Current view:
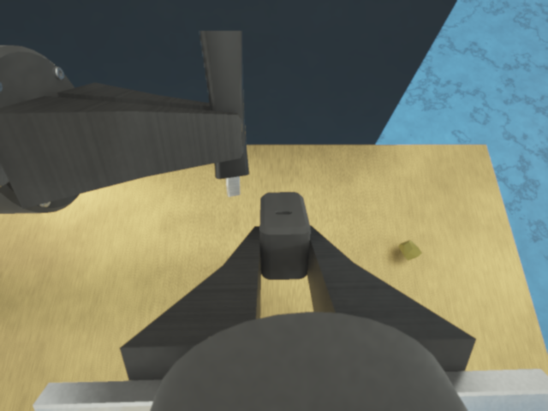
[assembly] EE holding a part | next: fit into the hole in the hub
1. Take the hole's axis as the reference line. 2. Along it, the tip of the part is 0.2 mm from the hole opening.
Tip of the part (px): (233,195)
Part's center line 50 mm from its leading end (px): (224,75)
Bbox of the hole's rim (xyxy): [275, 211, 291, 214]
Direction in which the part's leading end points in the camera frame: [0.00, 0.87, 0.49]
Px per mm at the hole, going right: 2.4
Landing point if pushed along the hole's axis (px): (233,195)
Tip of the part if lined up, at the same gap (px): (283,212)
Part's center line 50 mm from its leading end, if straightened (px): (224,75)
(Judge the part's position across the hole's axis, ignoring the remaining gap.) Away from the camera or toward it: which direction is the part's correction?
Toward the camera.
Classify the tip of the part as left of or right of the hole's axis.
Left
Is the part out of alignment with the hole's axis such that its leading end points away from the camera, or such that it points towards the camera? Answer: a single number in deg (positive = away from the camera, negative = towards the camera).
0
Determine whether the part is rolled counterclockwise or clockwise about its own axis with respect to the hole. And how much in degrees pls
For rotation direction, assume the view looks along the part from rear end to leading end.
Can't tell exactly from this view: somewhere between 13° counterclockwise and 43° counterclockwise. A closer look or another angle would help.
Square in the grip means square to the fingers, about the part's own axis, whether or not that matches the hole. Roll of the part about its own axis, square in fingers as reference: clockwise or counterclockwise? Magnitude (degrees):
Hard to tell from this view: probably between 0° and 30° counterclockwise. A closer look or another angle would help.
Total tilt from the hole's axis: 0°
